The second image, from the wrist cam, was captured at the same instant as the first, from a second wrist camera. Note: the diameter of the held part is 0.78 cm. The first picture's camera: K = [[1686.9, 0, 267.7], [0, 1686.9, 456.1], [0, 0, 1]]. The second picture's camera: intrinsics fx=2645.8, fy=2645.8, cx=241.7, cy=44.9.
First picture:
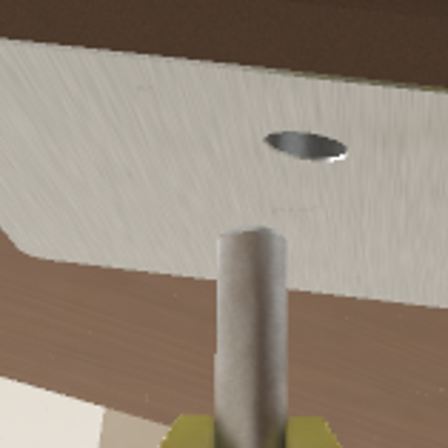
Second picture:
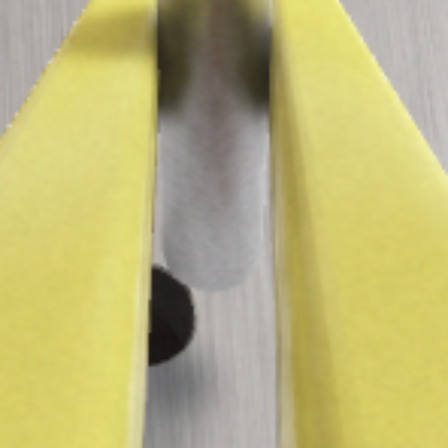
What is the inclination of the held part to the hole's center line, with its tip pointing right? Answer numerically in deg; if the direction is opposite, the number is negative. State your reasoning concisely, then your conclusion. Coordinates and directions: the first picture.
Tip at (252, 233)
20 mm back along its center line: (250, 411)
If it were straight, that would be at (226, 409)
The difference has a component of 24.2 px right
At about 9.13 px/mm, that's 24.2 / 9.13 = 2.7 mm
Its back end leans asin(2.7 / 20) = 8° that way, so its tip points left
Answer: -8
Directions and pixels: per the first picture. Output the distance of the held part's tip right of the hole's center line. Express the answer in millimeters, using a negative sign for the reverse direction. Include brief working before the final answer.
Tip at (252, 233), hole at (306, 146)
Gap along the axis ≈ 10.7 mm
Pushed straight in, it lands at (266, 141)
Its miss has a component of 40.6 px left
Scale that way ≈ 8.94 px/mm
Offset = 40.6 / 8.94 = 4.5 mm
Answer: -4.5
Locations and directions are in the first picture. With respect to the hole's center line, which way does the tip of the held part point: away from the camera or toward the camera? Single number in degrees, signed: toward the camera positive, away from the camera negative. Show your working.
Tip at (252, 233)
20 mm back along its center line: (250, 411)
If it were straight, that would be at (226, 409)
The difference has a component of 0.6 px toward the camera
At about 1.37 px/mm, that's 0.6 / 1.37 = 0.4 mm
Its back end leans asin(0.4 / 20) = 1° that way, so its tip points away from the camera
Answer: -1
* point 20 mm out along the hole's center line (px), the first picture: (281, 320)
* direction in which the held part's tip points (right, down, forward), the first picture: [0.01, -0.99, 0.15]
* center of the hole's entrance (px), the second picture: (138, 313)
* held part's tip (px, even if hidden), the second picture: (212, 252)
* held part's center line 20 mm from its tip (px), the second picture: (213, 120)
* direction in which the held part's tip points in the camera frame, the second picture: [-0.01, 0.54, 0.84]
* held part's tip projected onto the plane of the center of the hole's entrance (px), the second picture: (194, 316)
